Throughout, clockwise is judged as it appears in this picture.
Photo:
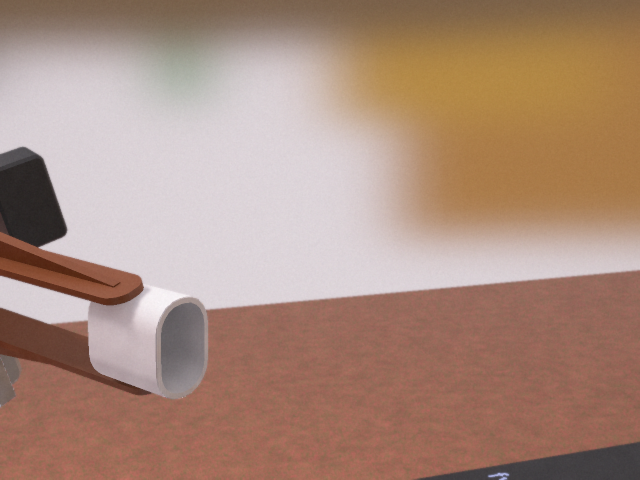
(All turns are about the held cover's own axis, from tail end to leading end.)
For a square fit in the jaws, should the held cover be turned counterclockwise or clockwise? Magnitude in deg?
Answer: 18.6° counterclockwise
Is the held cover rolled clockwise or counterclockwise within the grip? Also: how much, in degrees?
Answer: 18.6° clockwise
